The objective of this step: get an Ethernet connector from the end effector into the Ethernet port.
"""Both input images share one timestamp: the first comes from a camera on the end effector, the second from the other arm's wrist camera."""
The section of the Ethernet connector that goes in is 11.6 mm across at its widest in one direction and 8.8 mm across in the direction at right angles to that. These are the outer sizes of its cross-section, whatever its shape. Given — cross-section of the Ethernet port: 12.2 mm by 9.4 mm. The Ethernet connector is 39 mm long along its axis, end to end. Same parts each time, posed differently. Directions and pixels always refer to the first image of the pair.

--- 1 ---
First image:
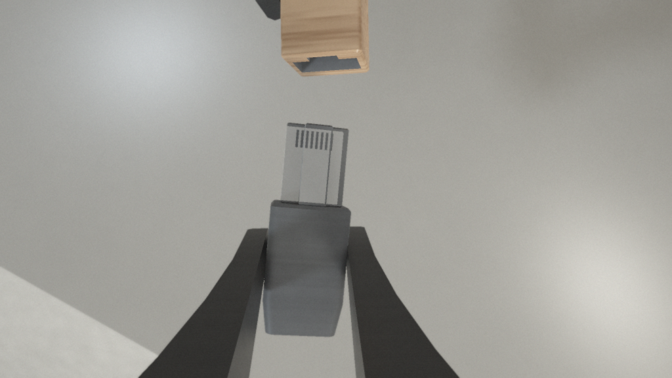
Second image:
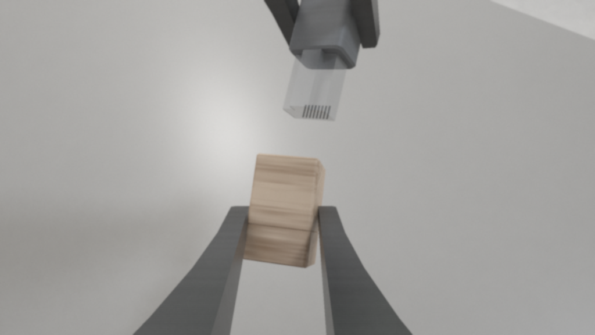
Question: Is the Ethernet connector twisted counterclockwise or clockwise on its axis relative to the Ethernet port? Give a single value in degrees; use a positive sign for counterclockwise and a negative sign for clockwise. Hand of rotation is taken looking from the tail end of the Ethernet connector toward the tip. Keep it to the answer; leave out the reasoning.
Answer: -18
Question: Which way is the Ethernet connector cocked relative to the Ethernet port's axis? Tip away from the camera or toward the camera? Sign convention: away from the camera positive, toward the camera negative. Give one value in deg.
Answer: -2
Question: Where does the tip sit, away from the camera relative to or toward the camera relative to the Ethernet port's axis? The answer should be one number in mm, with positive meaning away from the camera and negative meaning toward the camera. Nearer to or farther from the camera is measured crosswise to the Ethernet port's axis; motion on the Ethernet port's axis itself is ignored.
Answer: +1
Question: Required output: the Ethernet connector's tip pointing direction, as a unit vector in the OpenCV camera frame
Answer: [0.09, -1.00, -0.02]
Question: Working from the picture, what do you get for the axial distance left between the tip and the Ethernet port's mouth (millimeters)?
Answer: 12

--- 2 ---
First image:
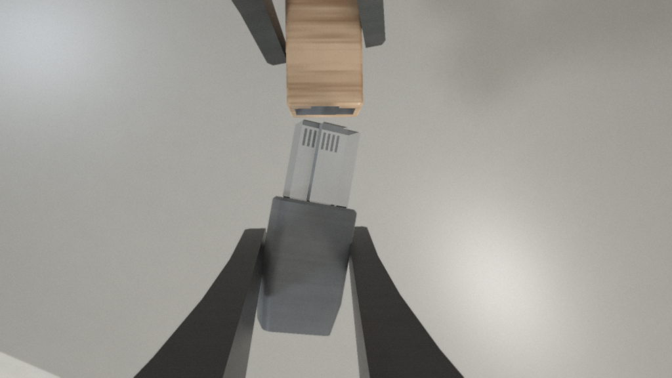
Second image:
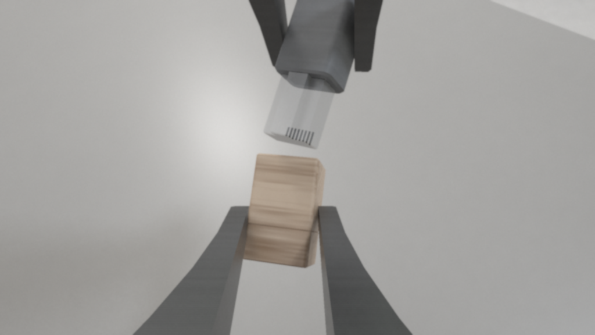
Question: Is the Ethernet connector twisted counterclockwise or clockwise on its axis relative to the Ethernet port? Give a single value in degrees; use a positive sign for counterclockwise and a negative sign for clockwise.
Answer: -16
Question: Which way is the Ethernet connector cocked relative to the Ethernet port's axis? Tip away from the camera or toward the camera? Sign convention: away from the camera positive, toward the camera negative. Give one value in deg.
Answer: +2
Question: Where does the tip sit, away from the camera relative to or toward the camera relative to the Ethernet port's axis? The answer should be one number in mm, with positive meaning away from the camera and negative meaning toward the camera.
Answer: -4
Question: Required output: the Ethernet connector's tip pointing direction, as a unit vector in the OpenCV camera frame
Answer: [0.17, -0.98, 0.04]
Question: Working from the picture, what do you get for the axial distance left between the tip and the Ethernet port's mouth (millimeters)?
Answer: 4
